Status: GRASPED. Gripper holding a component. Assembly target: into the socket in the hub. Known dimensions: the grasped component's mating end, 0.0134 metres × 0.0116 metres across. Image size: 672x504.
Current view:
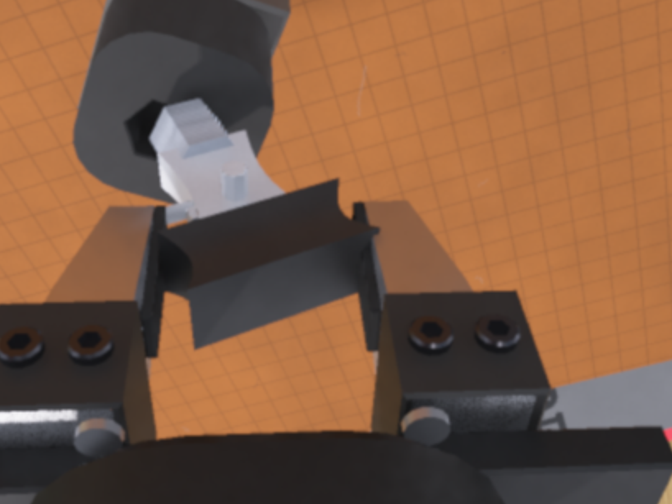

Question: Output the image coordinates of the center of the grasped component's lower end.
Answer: (184, 128)
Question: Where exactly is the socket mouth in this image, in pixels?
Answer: (163, 133)
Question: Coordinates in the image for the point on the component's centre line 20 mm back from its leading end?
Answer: (225, 191)
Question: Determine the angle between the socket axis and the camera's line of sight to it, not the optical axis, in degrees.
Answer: 33.6
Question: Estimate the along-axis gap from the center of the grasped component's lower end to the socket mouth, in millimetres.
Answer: 2.8
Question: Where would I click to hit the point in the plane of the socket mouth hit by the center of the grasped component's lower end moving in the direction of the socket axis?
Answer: (184, 119)
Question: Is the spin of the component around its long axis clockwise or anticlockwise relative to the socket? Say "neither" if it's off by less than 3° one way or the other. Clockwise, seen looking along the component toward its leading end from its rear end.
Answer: anticlockwise
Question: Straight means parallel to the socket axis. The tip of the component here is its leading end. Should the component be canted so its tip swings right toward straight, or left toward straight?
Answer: Right
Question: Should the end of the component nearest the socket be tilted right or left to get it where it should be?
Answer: right
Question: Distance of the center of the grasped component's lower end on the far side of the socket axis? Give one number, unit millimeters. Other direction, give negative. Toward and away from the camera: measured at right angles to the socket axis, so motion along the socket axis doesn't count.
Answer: -3.6
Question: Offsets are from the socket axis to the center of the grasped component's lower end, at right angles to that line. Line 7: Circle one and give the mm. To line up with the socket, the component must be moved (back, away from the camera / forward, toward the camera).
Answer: Back, away from the camera, 3.6 mm
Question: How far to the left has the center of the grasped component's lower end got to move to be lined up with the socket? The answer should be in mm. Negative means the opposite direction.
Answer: +3.7
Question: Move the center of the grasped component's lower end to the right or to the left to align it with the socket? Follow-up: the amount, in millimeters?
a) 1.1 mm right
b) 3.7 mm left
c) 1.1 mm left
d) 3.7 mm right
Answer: b
